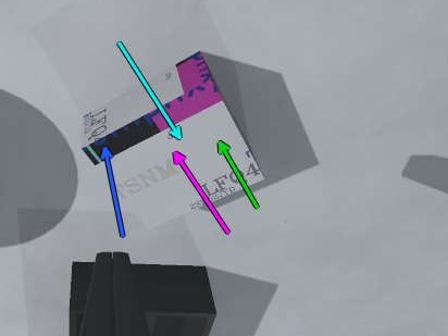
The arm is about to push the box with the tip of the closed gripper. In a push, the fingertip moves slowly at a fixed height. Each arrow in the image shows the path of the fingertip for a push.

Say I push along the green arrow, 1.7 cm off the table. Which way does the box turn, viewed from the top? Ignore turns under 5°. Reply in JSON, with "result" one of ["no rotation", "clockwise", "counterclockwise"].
{"result": "counterclockwise"}
